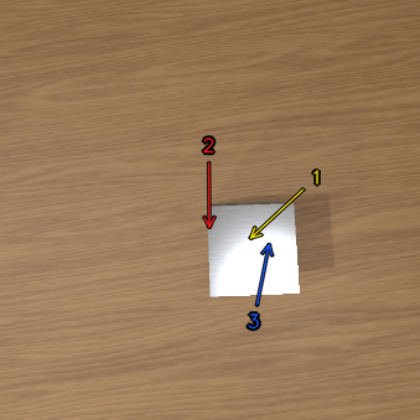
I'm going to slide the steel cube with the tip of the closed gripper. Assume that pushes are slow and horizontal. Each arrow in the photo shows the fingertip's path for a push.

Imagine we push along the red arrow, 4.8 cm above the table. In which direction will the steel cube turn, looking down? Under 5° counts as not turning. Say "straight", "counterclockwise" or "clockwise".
counterclockwise
